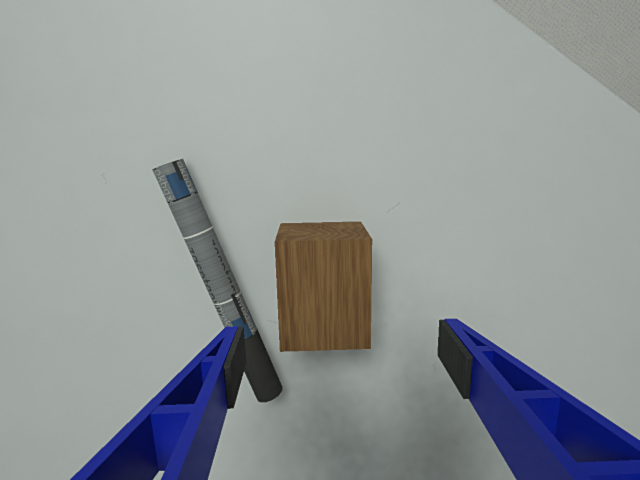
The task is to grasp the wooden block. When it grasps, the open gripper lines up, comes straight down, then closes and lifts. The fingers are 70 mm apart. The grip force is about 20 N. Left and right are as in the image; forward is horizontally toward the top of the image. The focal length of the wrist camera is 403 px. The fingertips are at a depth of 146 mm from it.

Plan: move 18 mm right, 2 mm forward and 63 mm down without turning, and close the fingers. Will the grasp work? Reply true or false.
false
